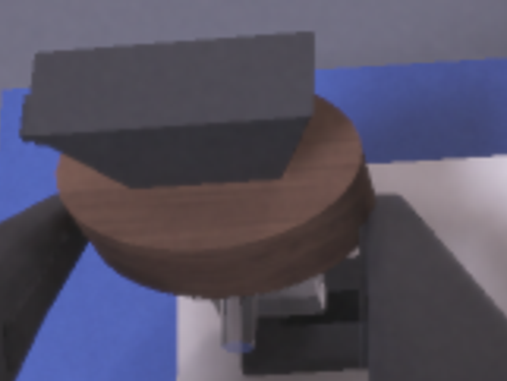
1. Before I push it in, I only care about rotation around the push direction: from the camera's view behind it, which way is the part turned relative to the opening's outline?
Clockwise
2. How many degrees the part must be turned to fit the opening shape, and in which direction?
3° counterclockwise
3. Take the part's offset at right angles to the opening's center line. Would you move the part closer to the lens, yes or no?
Yes
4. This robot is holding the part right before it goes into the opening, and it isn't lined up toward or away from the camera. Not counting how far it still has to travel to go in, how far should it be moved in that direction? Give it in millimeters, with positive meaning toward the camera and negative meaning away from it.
+1.4 mm
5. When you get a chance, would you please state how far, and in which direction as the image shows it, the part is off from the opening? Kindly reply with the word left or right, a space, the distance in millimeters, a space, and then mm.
left 7.6 mm
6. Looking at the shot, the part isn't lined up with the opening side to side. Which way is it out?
Left
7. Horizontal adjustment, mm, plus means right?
7.6 mm
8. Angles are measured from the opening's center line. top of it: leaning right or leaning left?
left
